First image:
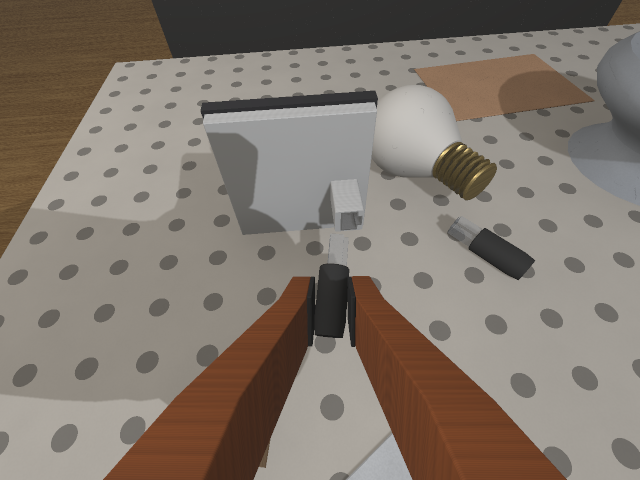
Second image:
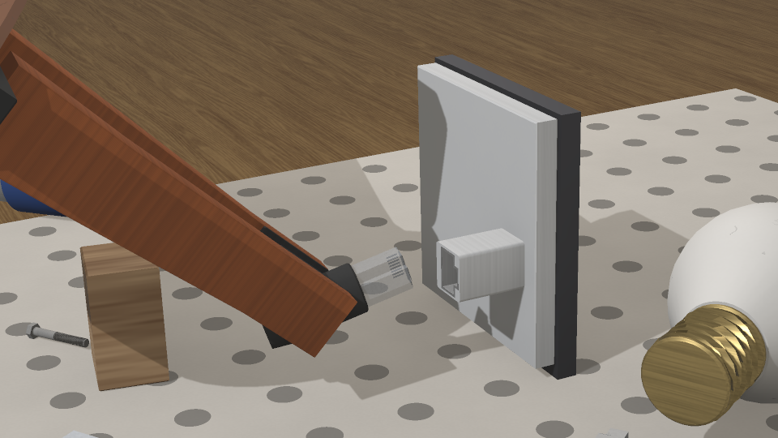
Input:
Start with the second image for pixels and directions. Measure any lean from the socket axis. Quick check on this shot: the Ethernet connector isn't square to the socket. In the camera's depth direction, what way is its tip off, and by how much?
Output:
Toward the camera, 17.0°

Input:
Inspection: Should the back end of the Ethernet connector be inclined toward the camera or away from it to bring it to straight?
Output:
The back end should be inclined 17.0° toward the camera.

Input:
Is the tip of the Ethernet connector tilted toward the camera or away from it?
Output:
toward

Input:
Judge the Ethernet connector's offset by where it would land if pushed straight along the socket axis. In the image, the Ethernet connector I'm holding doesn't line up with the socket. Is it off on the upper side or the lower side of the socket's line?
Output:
upper

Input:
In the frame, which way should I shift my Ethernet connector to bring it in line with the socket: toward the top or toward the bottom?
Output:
bottom

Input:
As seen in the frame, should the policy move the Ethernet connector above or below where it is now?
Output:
Below

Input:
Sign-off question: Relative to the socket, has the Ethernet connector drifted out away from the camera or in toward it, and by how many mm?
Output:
Out away from the camera, 6.2 mm

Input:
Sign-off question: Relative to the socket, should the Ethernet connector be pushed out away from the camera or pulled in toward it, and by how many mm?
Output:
In toward the camera, 6.2 mm

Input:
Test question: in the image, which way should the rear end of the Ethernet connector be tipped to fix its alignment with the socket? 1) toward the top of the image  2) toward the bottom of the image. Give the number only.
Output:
1

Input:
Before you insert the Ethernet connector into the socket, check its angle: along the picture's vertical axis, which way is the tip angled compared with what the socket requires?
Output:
Up

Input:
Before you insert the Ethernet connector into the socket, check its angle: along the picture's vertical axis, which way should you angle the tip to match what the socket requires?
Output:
Down
